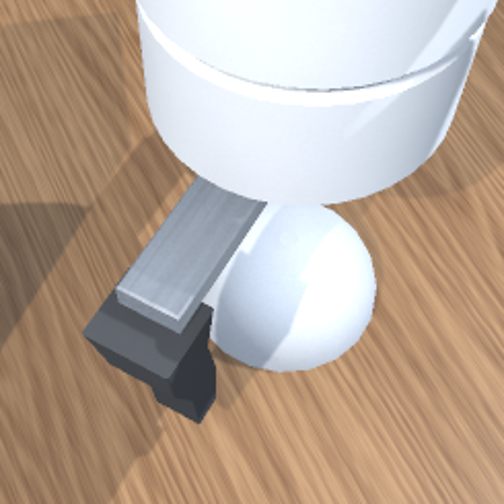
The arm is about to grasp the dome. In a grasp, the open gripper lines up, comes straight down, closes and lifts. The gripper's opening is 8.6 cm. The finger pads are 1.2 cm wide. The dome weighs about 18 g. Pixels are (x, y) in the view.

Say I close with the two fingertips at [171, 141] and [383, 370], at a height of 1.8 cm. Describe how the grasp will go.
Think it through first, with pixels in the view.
Way in: clear.
The fingers overlap it by 0.7 cm from their tips.
They meet a corner or a slope.
That's too steep for friction to hold.
Answer: It slips out of the fingers as they lift.
